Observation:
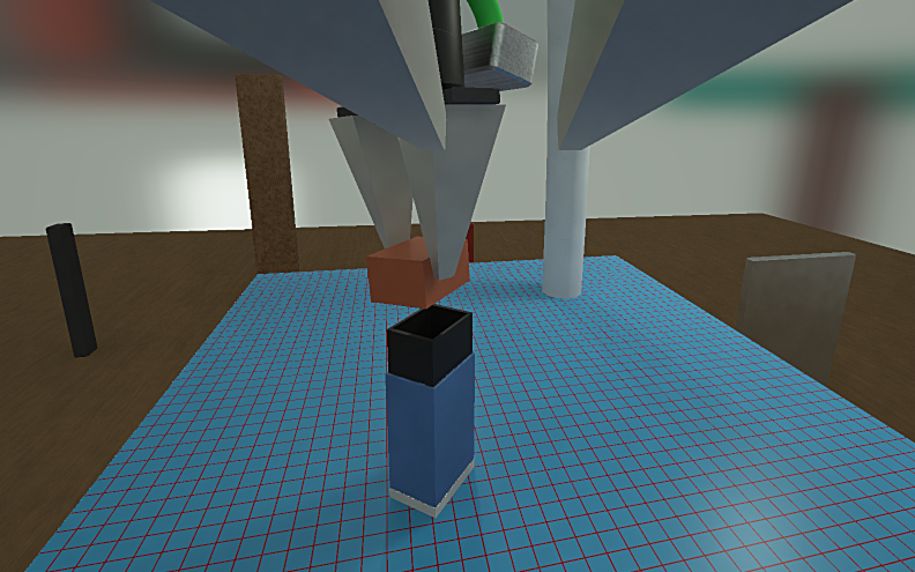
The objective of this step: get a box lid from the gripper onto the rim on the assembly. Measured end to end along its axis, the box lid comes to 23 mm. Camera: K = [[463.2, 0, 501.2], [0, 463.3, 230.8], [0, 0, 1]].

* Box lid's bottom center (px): (423, 290)
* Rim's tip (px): (431, 320)
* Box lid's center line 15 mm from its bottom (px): (420, 262)
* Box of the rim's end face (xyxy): [386, 302, 472, 342]
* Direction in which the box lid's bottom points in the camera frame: [0.05, 0.98, 0.21]
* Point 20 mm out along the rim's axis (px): (431, 285)
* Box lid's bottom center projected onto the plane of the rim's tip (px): (423, 325)
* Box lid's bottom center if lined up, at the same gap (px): (431, 286)
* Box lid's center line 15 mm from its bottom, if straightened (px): (422, 262)

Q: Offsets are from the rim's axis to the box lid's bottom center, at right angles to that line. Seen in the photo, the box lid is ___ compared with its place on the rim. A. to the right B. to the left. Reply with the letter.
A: B

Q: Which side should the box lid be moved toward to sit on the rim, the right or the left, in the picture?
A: right

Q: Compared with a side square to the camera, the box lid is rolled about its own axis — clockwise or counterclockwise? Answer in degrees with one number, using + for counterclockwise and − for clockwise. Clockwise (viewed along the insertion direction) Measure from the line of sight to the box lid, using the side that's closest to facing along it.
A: -35

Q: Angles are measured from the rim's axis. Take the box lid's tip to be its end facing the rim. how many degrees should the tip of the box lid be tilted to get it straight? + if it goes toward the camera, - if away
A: -3°

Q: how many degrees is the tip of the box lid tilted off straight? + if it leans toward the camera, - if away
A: +3°

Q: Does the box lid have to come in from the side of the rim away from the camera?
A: No

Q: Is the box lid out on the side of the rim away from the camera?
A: No

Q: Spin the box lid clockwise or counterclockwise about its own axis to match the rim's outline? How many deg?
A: 2° clockwise

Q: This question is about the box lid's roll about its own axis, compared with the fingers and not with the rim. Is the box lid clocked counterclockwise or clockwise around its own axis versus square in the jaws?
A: Counterclockwise
